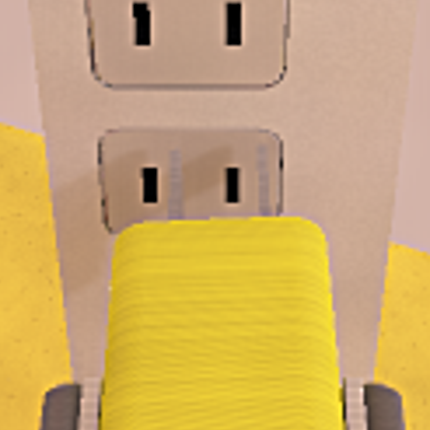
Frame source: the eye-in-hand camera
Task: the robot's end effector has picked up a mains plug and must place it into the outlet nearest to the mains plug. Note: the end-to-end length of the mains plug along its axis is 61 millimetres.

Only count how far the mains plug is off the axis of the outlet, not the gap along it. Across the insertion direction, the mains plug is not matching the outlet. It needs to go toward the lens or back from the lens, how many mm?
Back from the lens, 8 mm.
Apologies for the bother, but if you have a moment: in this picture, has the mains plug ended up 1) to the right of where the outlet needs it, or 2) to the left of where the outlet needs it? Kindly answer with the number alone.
1
